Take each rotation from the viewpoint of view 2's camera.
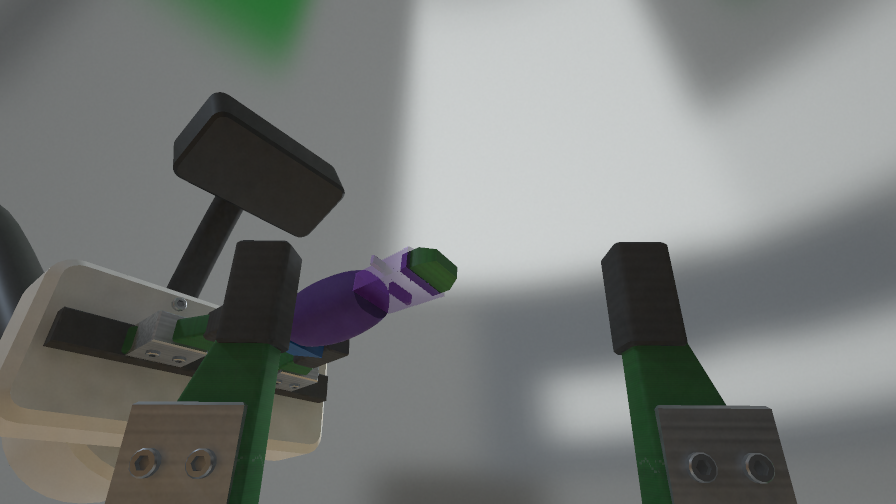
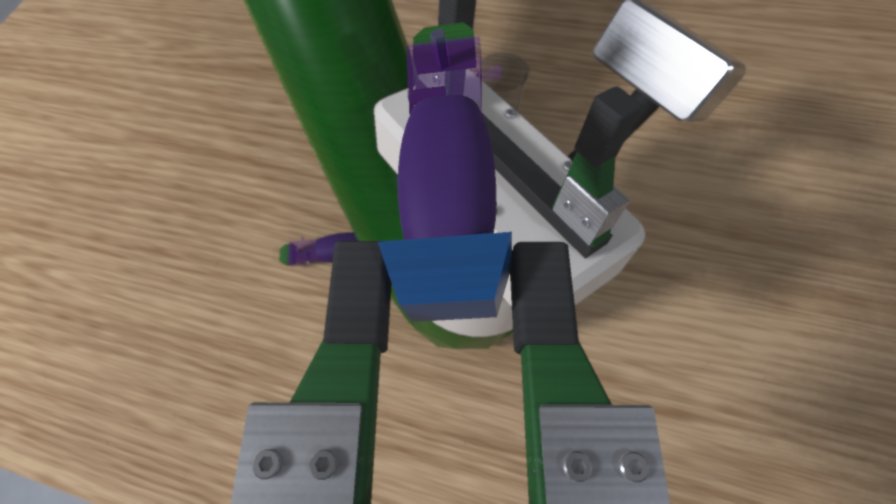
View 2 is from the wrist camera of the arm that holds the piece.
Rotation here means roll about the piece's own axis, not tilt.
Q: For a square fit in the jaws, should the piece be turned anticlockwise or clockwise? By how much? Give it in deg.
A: clockwise, 7.5°
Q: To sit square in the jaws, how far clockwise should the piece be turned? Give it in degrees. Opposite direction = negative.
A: 7.5
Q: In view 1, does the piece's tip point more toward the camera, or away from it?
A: toward
